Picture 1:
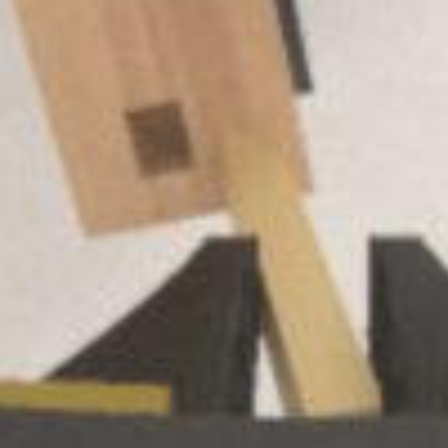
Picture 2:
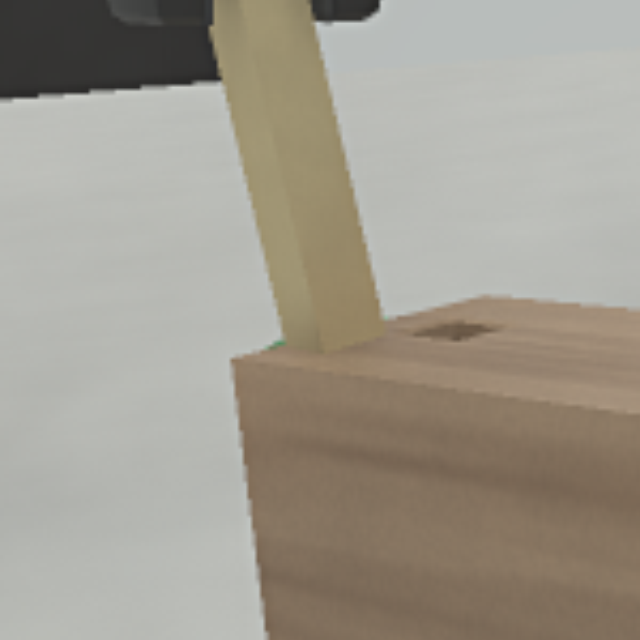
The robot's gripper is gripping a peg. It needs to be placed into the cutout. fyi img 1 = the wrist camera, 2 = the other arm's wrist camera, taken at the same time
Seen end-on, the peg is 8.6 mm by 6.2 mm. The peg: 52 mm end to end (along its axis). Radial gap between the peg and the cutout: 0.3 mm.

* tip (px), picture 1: x=248, y=163
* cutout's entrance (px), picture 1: x=160, y=142
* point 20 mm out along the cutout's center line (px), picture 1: x=152, y=220
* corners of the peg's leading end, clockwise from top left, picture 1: x=222, y=133, x=273, y=129, x=274, y=192, x=224, y=196
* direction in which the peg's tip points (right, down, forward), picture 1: [-0.20, -0.31, 0.93]
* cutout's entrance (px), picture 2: x=455, y=328
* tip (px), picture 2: x=335, y=340
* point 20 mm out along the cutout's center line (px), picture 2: x=431, y=112
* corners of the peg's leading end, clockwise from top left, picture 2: x=285, y=346, x=346, y=326, x=386, y=334, x=324, y=354
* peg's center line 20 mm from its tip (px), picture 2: x=284, y=125
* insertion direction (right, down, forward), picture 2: [0.10, 0.98, 0.14]
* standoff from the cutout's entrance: 0.6 mm
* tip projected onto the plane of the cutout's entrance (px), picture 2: x=336, y=346
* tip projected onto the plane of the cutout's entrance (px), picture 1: x=248, y=161
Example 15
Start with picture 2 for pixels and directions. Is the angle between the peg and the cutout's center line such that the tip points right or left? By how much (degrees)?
6.2° right
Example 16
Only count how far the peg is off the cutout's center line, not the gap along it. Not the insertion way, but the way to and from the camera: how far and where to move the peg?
1.9 mm farther from the camera
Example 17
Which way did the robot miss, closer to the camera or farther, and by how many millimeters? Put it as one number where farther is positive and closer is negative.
-1.9 mm
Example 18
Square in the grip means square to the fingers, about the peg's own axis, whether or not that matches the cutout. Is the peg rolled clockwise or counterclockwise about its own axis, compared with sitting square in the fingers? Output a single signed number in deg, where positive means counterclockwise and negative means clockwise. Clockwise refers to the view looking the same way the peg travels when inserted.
-0.3
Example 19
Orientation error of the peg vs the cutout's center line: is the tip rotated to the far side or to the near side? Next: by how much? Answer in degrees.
1.1° to the far side
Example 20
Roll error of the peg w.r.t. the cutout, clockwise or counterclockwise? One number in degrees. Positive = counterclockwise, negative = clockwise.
-11.1
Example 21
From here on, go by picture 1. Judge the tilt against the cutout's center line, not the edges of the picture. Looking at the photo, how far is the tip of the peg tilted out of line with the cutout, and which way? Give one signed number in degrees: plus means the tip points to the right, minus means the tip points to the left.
-6.1°
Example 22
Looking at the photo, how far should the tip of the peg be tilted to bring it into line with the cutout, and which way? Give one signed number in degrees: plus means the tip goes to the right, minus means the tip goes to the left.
6.1°
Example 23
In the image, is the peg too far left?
No
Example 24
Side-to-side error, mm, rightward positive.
10.7 mm
